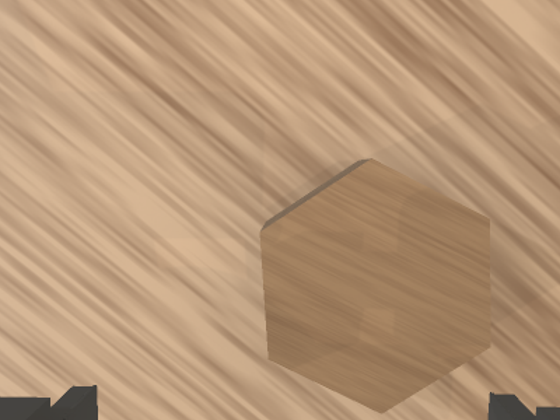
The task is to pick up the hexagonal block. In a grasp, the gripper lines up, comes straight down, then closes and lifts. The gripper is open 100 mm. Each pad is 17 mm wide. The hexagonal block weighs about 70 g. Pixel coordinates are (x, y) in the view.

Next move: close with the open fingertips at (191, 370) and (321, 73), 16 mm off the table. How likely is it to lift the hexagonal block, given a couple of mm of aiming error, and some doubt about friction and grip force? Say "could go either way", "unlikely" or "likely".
unlikely
